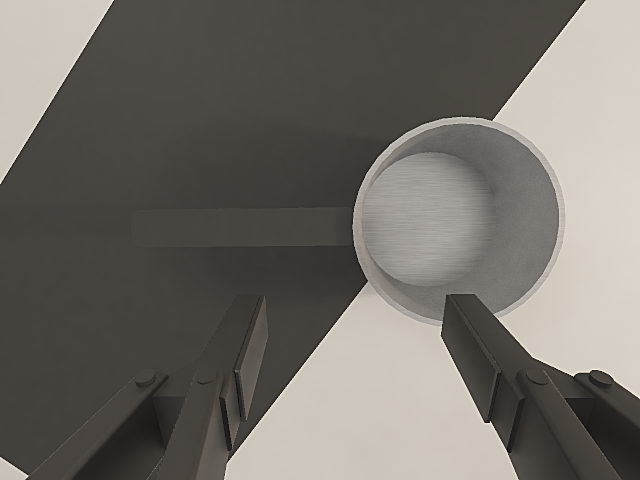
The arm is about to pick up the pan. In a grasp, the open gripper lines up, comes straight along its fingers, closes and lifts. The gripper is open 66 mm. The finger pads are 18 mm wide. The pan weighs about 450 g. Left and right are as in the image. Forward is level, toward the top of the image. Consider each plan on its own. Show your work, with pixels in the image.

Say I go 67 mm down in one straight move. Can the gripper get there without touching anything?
Path of the gripper's tip: [354, 315] to [345, 276]
Height above the table: 128 mm to 61 mm
Nothing is in the way.
Answer: Yes.

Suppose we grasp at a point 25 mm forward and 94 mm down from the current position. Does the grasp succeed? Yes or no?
Open fingertips: [291, 230] and [394, 229]
Their height above the table: 35 mm
Way in: a finger hits the pan at [285, 245].
Answer: No
